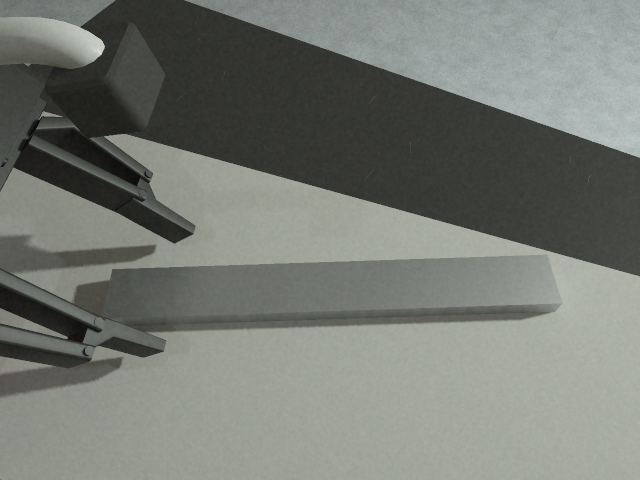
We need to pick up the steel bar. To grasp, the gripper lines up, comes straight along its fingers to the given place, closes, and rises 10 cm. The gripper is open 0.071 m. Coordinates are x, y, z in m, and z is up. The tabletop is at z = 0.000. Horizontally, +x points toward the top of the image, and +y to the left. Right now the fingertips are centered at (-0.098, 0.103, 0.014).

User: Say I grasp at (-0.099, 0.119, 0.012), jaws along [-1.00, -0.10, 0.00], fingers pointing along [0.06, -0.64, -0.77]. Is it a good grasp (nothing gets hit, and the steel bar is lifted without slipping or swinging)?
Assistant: No
